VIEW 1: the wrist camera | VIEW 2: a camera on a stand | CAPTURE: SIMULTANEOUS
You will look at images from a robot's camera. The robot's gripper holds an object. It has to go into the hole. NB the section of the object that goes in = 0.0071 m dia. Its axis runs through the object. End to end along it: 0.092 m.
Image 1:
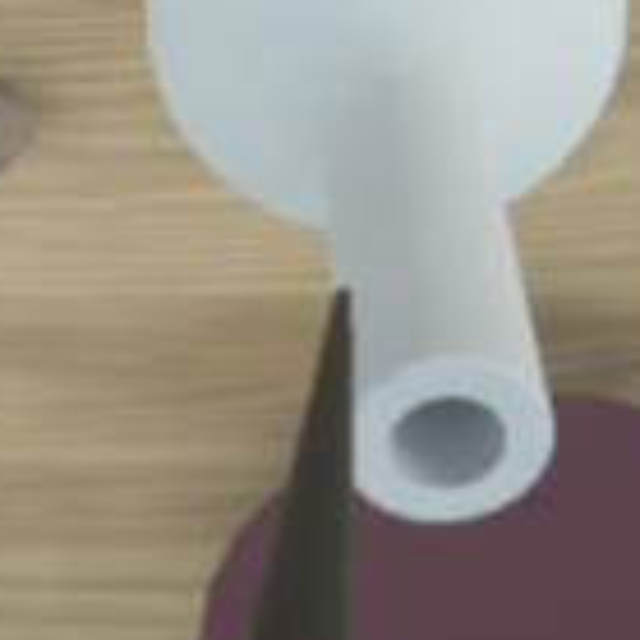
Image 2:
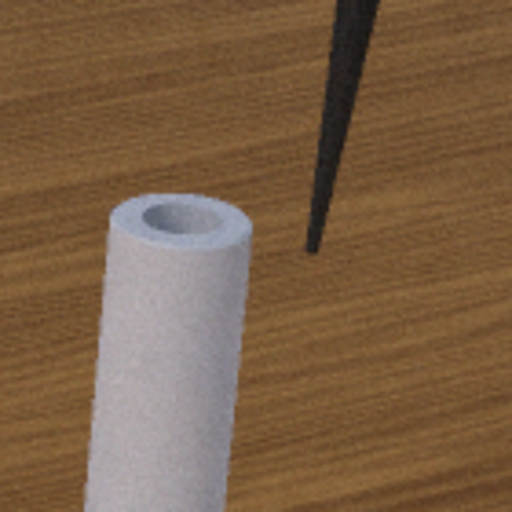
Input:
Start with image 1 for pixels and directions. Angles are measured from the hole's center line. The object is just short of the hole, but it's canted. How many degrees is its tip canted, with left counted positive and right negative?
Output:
-5°
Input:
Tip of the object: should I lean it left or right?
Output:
Left.
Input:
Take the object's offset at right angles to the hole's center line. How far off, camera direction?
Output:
15 mm too close to the camera.
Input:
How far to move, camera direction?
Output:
15 mm away from the camera.
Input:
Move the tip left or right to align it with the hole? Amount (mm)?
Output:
Right, 6 mm
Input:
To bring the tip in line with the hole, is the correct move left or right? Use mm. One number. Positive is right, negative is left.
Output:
6
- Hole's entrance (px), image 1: (447, 443)
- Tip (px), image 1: (343, 295)
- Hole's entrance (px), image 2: (181, 219)
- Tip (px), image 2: (311, 252)
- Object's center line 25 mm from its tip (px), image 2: (352, 30)
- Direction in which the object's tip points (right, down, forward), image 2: [-0.12, 0.86, 0.50]
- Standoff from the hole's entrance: 0 mm
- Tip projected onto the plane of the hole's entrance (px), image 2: (311, 254)
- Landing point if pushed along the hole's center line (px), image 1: (343, 293)
